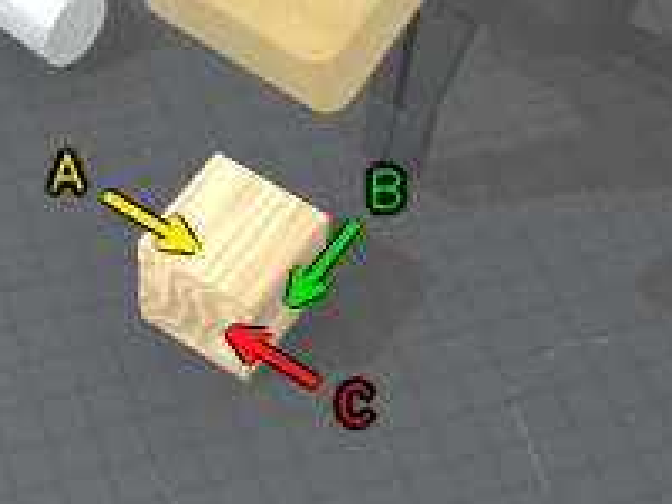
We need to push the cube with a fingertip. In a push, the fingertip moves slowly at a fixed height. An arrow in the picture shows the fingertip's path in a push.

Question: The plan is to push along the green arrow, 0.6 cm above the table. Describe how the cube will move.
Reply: It slides, and turns clockwise by about 15° (seen from above).
